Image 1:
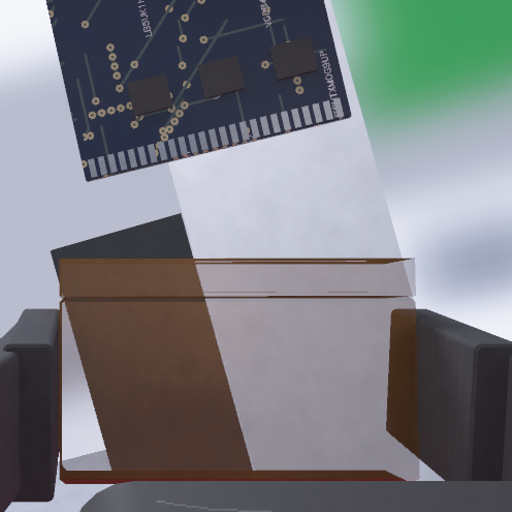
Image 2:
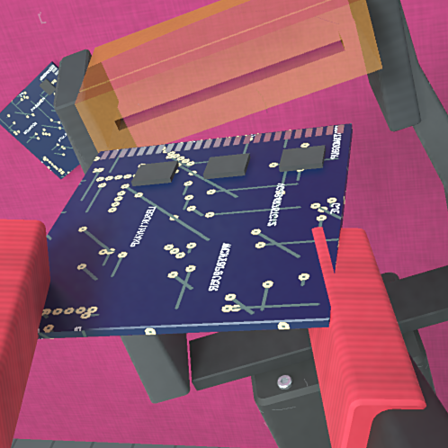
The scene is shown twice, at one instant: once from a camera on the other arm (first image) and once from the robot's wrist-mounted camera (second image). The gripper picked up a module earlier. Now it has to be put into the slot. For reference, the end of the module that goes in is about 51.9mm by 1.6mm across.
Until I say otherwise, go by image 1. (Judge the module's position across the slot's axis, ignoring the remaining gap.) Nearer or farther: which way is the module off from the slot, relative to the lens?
Nearer
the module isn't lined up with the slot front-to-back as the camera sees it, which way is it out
forward, toward the camera
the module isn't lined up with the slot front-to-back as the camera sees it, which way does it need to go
back, away from the camera
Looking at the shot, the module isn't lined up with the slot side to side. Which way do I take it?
Right
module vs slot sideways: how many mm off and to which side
2.4 mm, left
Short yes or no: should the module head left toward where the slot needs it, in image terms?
No
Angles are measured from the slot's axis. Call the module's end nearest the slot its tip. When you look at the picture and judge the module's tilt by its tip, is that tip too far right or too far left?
The tip is too far right.
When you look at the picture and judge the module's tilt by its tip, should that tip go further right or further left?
The tip should go further left.
